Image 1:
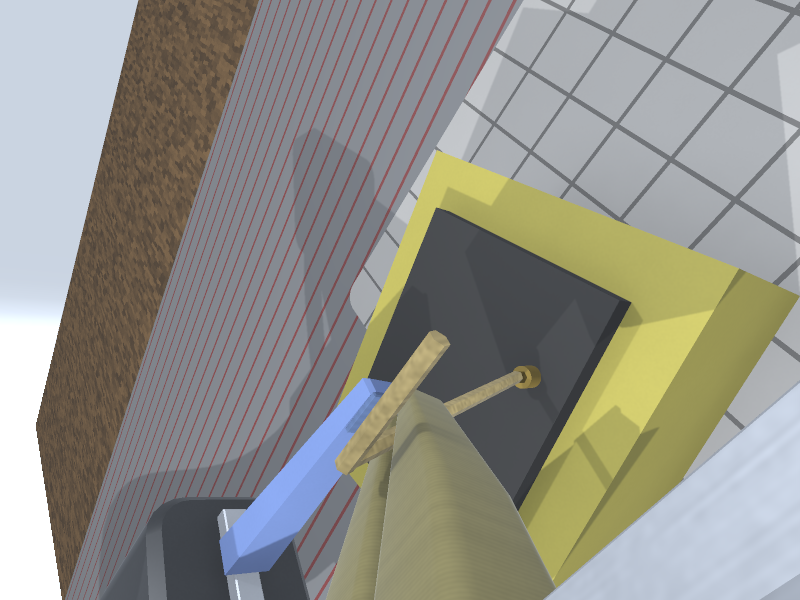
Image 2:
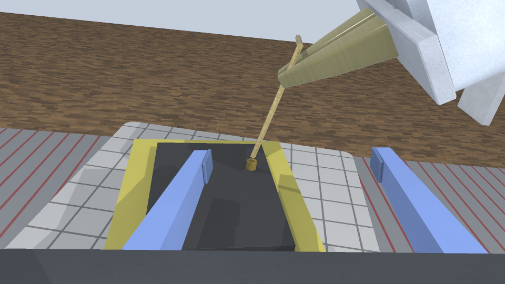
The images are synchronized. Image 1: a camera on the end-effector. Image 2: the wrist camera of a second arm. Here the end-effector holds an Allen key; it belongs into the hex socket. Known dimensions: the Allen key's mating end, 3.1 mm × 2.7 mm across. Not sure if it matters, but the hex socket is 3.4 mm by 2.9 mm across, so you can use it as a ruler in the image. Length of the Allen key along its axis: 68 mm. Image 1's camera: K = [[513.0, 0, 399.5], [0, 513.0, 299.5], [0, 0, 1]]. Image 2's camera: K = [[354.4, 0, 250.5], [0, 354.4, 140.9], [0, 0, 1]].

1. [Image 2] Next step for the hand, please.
Swing the Allen key's back end 14 degrees to the left and 3 degrees nearer to the camera, pivoting on its tip. Roll it 14 degrees anticlockwise, as seen from its back end. Then push it straight in.
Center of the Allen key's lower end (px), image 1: [517, 376]
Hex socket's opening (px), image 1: [521, 377]
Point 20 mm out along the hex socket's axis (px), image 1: [473, 380]
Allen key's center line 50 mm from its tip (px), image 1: [411, 428]
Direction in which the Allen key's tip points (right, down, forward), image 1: [0.55, -0.05, 0.84]
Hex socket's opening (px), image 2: [251, 161]
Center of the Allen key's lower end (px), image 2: [252, 157]
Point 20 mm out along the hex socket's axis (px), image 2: [255, 130]
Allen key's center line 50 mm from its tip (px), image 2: [286, 77]
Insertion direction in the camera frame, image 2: [-0.10, 0.87, 0.49]
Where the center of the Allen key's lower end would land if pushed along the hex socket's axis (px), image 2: [252, 160]
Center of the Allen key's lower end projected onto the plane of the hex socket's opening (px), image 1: [522, 376]
